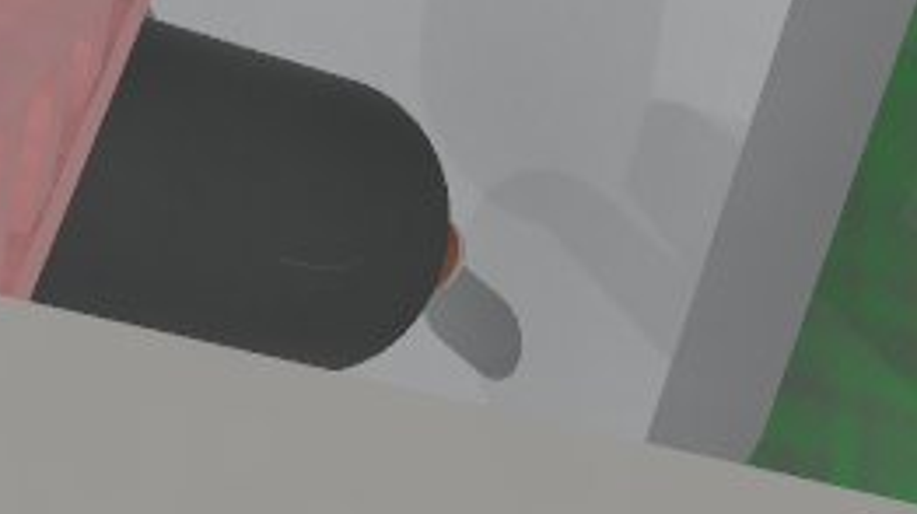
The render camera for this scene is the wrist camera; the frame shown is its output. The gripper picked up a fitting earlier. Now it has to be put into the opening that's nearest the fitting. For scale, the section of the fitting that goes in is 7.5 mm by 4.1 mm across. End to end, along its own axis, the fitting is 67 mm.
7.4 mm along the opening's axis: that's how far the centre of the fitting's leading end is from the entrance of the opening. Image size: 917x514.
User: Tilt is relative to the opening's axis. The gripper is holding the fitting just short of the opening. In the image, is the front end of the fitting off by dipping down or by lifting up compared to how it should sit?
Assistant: down
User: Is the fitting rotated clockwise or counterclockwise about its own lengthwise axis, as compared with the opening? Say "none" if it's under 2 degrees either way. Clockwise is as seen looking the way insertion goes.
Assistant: counterclockwise
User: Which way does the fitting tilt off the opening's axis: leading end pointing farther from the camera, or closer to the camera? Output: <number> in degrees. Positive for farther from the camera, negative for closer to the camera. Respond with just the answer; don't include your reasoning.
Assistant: 14
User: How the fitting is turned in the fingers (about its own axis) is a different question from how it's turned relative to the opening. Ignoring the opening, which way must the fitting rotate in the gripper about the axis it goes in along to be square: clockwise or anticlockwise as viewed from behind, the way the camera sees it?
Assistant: clockwise
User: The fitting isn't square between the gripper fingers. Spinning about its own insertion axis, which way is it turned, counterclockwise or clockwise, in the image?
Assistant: counterclockwise
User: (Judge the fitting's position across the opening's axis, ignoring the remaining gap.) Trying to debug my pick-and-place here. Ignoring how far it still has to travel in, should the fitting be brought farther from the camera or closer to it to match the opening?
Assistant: Farther
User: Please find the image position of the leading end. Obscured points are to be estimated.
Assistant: (416, 246)
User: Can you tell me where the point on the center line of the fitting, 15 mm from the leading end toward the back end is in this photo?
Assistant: (218, 200)
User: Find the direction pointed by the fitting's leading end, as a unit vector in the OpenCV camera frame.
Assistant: [0.53, 0.17, 0.83]
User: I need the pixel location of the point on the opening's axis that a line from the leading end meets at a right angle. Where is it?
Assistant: (368, 345)
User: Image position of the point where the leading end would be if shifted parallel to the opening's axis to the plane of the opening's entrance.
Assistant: (519, 222)
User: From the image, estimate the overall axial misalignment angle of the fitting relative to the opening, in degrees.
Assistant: 22
